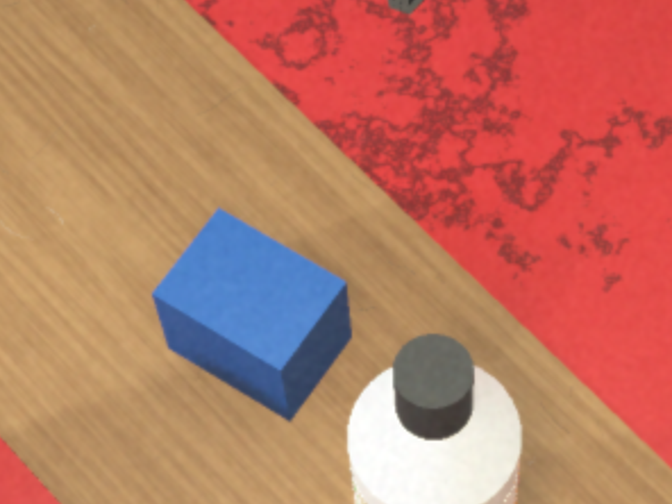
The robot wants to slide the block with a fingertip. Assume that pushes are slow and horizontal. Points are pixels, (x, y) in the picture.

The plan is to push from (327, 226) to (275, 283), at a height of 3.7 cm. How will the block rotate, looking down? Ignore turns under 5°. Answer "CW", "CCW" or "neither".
neither
